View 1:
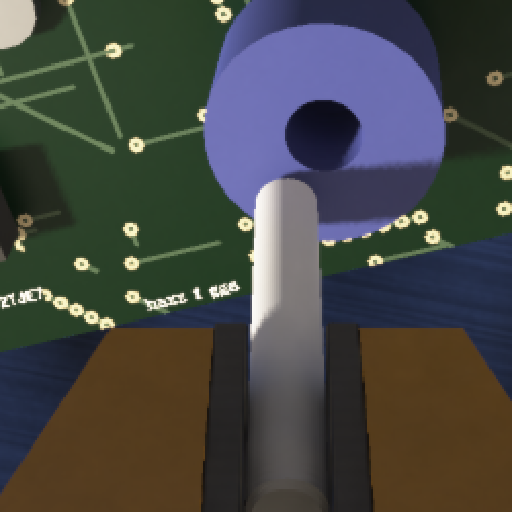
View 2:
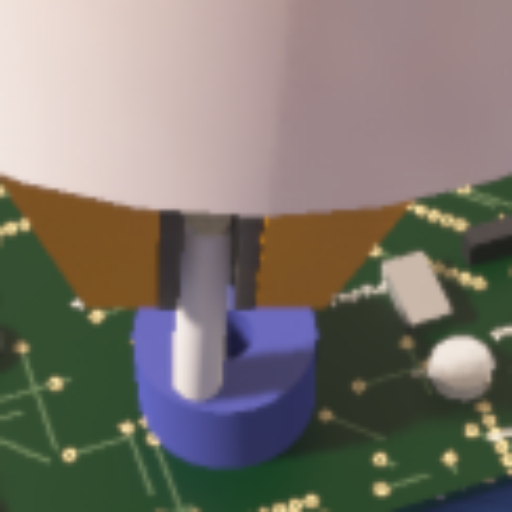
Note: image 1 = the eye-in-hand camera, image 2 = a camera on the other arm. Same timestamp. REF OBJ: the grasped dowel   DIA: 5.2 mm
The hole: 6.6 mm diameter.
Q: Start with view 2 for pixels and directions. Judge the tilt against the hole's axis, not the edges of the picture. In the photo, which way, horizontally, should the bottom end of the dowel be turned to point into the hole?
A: Right
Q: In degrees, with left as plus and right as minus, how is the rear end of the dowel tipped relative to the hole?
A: -3°
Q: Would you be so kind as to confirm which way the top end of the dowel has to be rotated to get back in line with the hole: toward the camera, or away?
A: Away
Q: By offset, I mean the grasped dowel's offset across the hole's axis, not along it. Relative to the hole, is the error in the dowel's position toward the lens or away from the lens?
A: Toward the lens
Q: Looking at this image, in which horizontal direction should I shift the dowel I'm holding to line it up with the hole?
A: To the right.
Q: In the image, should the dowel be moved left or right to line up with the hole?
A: Right
